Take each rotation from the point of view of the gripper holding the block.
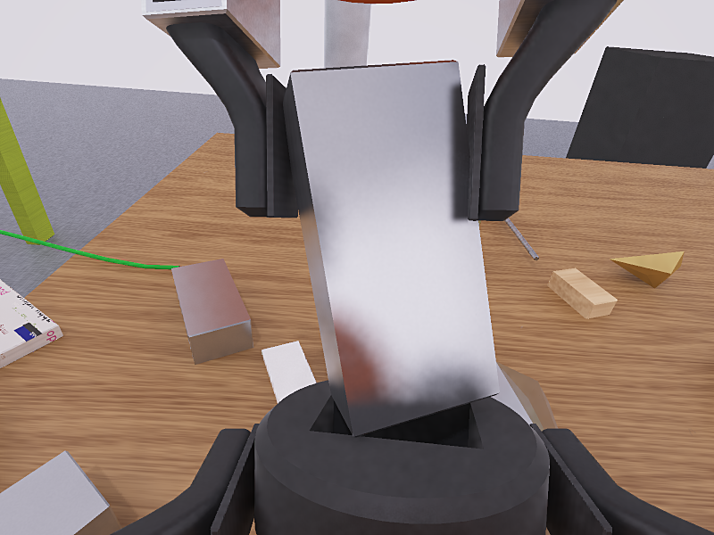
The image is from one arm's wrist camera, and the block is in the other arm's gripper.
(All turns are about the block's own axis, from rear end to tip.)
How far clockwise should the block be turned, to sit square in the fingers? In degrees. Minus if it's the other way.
25

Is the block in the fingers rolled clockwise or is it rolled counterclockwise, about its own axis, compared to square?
Counterclockwise
